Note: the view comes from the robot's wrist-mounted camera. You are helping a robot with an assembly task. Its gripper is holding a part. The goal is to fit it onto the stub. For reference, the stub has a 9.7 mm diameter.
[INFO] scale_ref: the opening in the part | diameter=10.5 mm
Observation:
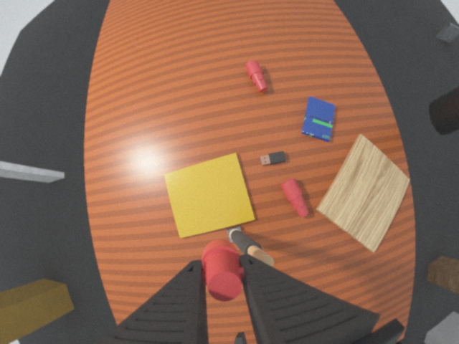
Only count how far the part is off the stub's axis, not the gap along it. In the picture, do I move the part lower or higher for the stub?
Move it lower in the picture.
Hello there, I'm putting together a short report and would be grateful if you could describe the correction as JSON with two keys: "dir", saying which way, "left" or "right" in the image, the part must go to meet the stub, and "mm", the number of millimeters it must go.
{"dir": "right", "mm": 30}
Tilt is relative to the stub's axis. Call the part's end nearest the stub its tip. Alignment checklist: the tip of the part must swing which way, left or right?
left
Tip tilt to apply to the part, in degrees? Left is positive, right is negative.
+2.3°
